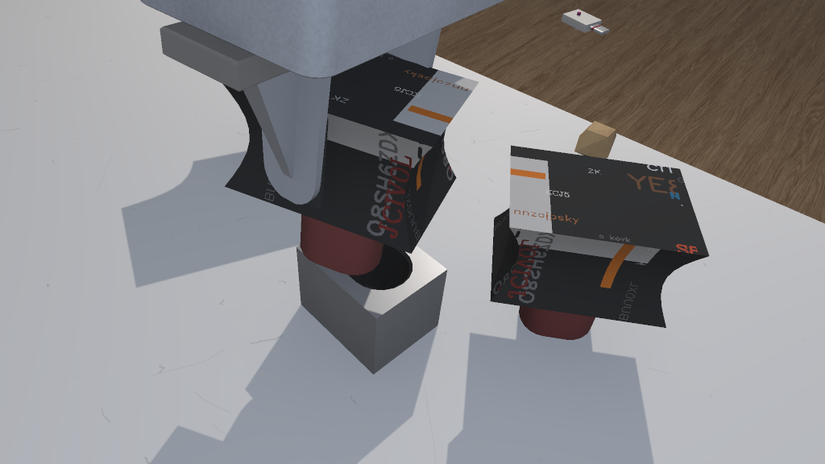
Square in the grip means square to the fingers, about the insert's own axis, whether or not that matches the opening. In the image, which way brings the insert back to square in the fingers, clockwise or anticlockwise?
clockwise

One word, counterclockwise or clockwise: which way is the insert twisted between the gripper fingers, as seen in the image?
counterclockwise

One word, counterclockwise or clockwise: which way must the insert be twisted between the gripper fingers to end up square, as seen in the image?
clockwise

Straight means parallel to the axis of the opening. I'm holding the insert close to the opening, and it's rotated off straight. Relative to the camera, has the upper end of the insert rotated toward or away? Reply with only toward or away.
away

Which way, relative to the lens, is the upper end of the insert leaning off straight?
Away from the lens

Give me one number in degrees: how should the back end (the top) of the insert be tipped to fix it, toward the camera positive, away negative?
+4°

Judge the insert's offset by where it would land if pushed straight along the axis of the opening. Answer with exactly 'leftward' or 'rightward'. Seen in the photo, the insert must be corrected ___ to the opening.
rightward

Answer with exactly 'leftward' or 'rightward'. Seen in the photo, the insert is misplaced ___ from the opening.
leftward

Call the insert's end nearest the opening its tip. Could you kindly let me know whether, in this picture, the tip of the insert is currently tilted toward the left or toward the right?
The tip is tilted toward the left.

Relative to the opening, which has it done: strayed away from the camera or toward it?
toward

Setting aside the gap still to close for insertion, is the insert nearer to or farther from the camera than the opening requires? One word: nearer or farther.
nearer

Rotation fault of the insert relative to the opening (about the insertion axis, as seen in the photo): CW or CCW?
CCW
